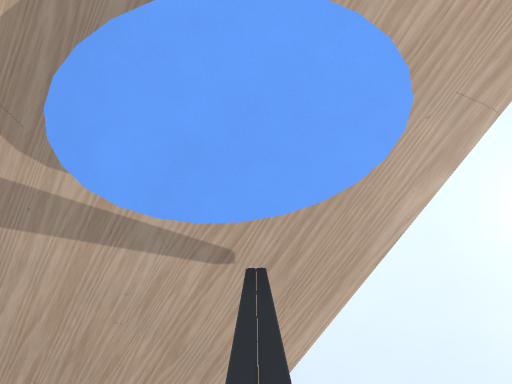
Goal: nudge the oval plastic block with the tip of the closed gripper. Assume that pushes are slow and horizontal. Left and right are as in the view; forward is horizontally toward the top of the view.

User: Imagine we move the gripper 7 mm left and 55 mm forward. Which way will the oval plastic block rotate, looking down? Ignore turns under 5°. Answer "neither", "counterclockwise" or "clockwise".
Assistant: neither
